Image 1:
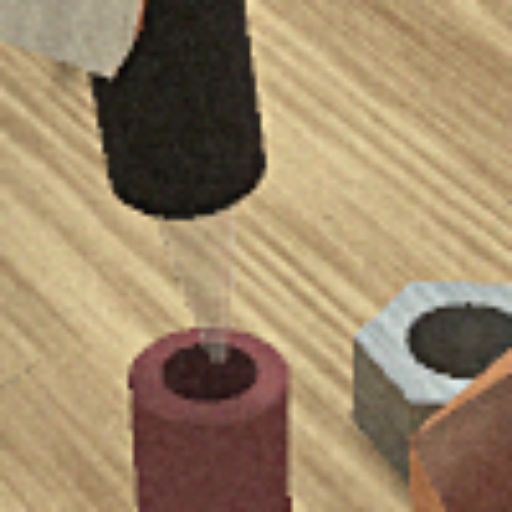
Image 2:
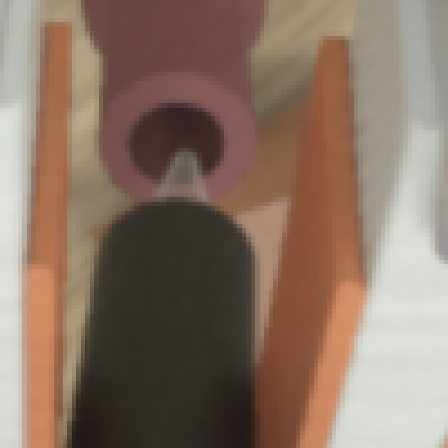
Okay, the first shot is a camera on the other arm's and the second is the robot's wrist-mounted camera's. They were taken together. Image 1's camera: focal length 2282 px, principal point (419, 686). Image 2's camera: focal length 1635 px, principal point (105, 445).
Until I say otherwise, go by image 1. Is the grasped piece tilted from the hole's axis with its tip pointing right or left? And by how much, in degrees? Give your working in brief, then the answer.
Tip at (218, 356)
30 mm back along its center line: (173, 82)
If it were straight, that would be at (209, 75)
The difference has a component of 36.4 px left
At about 11.61 px/mm, that's 36.4 / 11.61 = 3.1 mm
Its tail end leans asin(3.1 / 30) = 6° that way, so its tip points right
So: 6° right

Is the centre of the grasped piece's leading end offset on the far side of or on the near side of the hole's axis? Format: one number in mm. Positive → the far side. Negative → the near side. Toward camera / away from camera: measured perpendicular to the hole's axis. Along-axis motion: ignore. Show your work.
Image 1: tip at (218, 356), hole at (209, 372)
Image 2: tip at (185, 158), hole at (176, 145)
Let g be the gap along the axis, d the offset away from image 1's camera, and s the offset to the right in image 1
s ≈ 0.9 mm
In image 1 it looks 1.5 mm out along the axis: 0.8 g + 0.6 d = 1.5
In image 2 it looks 0.8 mm across the axis (right is positive): 0.98 d + 0.22 s = 0.8
Solving: g = 1.4 mm, d = 0.6 mm
So: 0.6
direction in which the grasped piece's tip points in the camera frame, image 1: [0.06, 0.68, 0.73]
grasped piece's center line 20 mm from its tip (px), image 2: (176, 264)
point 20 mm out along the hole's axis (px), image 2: (178, 266)
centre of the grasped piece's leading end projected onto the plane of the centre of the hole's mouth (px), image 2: (185, 151)
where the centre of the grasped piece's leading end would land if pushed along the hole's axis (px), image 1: (218, 367)
